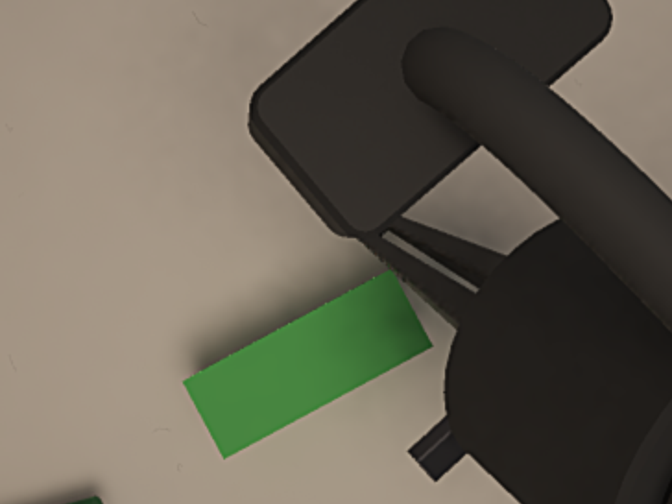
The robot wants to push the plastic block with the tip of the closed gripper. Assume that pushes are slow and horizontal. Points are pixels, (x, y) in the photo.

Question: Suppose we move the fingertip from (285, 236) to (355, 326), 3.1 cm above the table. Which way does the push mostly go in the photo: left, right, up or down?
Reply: down

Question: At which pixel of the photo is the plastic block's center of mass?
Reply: (306, 361)

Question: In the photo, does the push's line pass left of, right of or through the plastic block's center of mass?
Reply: Right of it

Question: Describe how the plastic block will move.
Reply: It slides, and turns clockwise by about 25° (seen from above).
